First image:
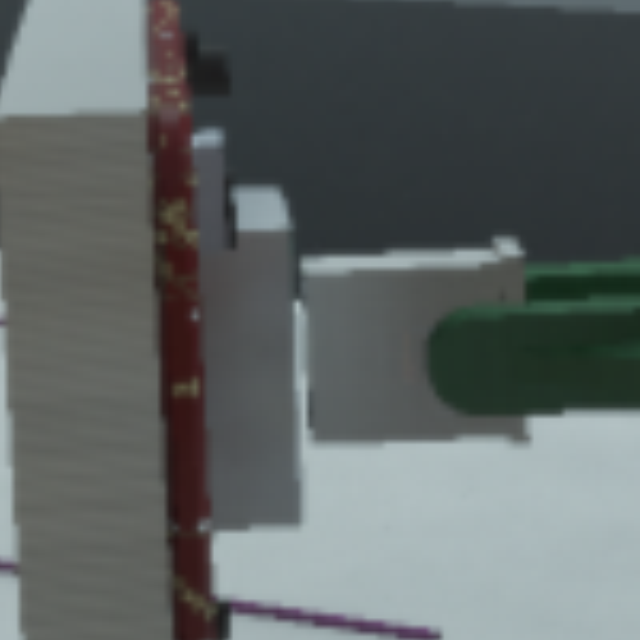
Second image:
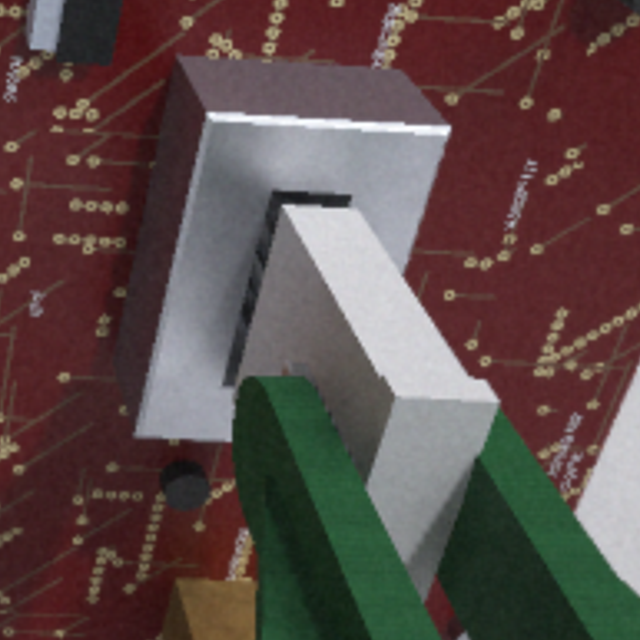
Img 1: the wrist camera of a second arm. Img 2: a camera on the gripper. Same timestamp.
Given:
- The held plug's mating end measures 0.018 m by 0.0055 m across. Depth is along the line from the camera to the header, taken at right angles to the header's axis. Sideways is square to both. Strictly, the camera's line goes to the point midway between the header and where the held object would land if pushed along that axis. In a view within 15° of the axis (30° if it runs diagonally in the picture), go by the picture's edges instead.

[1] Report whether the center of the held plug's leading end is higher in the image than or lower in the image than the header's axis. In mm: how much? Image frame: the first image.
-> 0.0 mm
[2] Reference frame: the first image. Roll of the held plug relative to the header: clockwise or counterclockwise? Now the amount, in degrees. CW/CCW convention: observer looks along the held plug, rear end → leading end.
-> 0 degrees
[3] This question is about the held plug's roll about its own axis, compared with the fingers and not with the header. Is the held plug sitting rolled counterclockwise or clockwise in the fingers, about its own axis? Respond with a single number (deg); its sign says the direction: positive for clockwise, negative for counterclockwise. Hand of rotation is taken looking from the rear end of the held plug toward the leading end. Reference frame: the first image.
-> 4
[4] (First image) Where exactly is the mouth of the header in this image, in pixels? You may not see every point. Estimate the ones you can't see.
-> (293, 352)
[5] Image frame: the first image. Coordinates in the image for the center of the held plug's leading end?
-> (305, 351)
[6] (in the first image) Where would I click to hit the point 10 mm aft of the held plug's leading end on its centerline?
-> (404, 347)
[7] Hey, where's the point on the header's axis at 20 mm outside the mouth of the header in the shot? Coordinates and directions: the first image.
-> (490, 344)
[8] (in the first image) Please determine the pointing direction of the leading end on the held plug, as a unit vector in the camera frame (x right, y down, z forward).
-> [-1.00, 0.05, 0.04]
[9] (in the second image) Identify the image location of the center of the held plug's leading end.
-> (290, 305)
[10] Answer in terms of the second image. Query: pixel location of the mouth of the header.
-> (284, 295)
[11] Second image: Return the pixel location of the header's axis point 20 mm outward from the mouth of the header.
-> (383, 488)
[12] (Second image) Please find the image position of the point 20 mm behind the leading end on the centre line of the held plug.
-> (391, 503)
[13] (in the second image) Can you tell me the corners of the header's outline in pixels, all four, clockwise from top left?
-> (271, 190), (352, 194), (295, 391), (221, 387)
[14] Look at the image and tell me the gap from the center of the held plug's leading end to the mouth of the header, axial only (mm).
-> 1.3 mm
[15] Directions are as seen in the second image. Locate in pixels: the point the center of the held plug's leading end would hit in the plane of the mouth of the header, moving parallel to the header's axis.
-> (285, 295)
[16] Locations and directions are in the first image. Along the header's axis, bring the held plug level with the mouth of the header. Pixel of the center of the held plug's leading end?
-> (292, 352)
